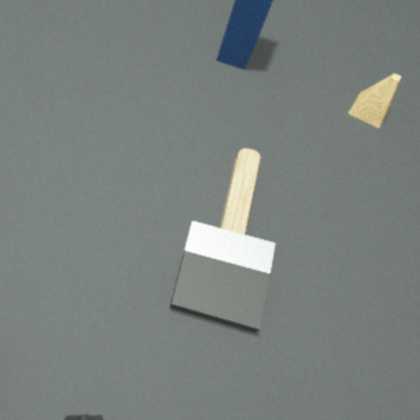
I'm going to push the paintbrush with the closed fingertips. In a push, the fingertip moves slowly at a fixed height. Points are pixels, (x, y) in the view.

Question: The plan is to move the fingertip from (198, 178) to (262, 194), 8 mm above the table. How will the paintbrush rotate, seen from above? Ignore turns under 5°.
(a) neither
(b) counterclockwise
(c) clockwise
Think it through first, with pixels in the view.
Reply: In the view, it goes mostly right.
The center of mass is at (228, 248).
The push's line passes above the center of mass.
Pushing right, above the center of mass, turns it clockwise.
Answer: c
